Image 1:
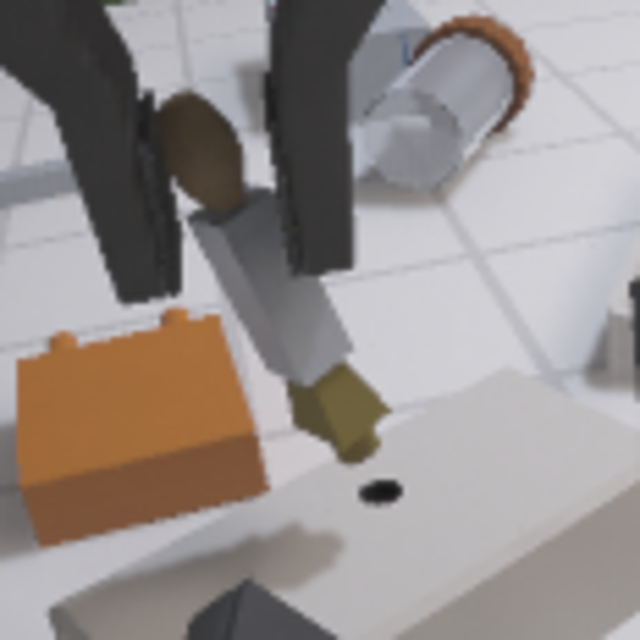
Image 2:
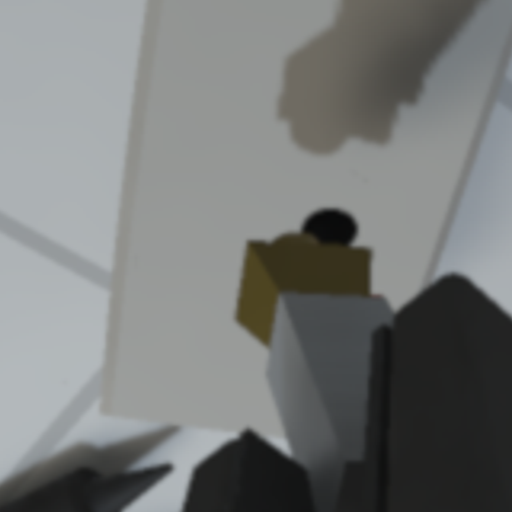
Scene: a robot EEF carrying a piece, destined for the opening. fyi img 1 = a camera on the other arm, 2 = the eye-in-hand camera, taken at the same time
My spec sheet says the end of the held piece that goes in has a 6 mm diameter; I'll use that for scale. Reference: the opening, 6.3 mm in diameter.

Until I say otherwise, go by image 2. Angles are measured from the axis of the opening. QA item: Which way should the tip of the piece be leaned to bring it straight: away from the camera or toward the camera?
The tip should be leaned 12° toward the camera.
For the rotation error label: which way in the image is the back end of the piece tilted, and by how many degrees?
Right, 11°
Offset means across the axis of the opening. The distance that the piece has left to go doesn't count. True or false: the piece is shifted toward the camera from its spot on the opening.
True
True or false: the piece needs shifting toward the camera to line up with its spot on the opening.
False
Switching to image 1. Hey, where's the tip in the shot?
(359, 450)
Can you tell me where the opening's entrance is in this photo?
(380, 492)
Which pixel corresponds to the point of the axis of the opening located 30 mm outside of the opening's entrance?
(350, 301)
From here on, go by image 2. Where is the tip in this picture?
(291, 258)
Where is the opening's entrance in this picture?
(329, 230)
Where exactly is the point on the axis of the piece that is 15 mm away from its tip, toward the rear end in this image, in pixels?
(326, 337)
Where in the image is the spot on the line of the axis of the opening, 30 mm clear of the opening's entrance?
(340, 438)
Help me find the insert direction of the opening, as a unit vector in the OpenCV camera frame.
[-0.09, -0.64, 0.77]
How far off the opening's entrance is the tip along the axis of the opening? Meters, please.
0.0123 m
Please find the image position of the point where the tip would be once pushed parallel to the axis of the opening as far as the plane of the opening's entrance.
(291, 183)
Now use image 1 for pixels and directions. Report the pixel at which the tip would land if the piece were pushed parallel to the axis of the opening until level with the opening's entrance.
(372, 525)
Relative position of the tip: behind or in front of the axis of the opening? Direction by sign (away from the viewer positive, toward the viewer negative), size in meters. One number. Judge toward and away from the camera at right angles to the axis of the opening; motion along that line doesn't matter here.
-0.0073
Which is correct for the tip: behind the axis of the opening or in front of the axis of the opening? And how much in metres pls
0.0073 m in front
